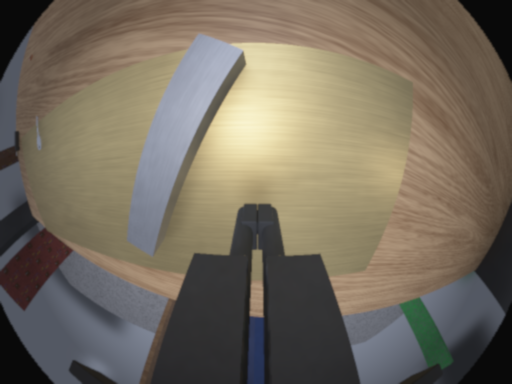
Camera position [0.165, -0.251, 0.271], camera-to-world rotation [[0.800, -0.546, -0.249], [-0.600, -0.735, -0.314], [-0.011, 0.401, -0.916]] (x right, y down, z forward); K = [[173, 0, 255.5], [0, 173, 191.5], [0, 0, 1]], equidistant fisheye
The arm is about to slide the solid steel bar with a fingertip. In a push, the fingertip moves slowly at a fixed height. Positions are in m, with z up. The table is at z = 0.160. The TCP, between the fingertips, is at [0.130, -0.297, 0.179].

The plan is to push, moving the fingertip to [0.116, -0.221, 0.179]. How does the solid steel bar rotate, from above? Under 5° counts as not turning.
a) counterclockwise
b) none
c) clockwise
a

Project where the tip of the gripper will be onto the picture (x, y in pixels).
[161, 136]
